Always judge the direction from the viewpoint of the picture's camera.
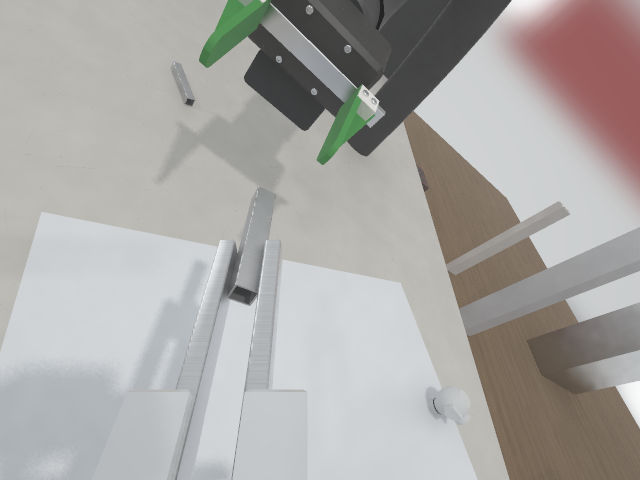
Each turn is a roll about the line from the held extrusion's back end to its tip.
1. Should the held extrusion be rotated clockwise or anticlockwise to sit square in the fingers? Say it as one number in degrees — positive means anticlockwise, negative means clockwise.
30
